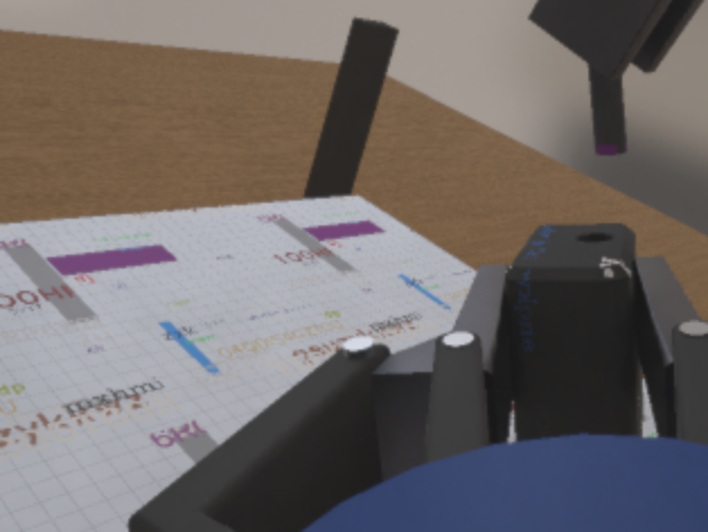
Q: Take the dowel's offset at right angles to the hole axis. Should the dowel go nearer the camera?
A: Yes

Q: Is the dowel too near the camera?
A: No

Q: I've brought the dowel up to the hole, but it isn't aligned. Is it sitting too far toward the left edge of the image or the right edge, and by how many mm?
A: The right edge, 4 mm

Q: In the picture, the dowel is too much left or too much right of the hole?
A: Too much right
